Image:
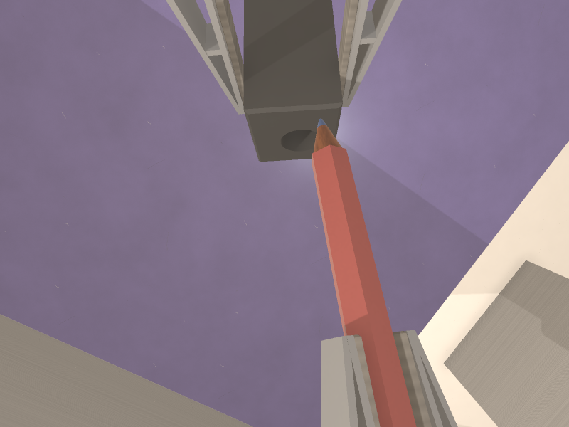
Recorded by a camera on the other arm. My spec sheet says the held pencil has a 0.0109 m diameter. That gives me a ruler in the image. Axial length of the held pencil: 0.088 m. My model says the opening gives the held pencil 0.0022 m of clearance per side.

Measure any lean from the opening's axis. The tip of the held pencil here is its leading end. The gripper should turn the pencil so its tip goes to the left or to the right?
So the tip goes to the right.

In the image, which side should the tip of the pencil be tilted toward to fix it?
Right

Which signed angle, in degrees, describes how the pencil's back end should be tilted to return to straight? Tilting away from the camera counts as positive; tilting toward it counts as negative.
+8.3°

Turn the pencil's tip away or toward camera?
toward

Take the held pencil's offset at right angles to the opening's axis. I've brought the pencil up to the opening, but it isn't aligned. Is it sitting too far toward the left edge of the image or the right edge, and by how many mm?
The right edge, 6.9 mm

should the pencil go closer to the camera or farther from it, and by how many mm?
farther from the camera, 19.5 mm

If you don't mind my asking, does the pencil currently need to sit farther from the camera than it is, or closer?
farther
